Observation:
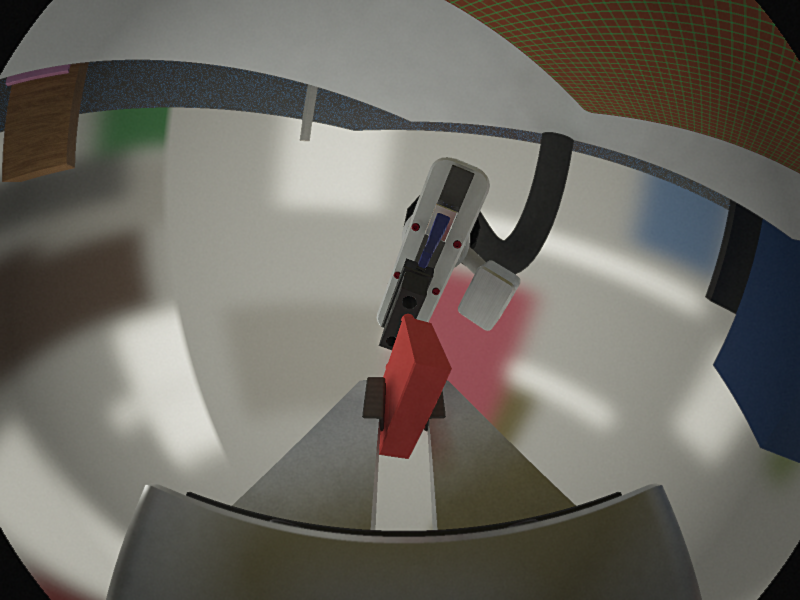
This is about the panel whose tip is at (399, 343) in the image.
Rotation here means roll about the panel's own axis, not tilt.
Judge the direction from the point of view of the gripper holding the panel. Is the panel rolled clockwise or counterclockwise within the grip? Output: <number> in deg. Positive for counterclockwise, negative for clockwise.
-18
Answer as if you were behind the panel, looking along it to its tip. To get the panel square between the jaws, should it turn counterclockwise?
Yes
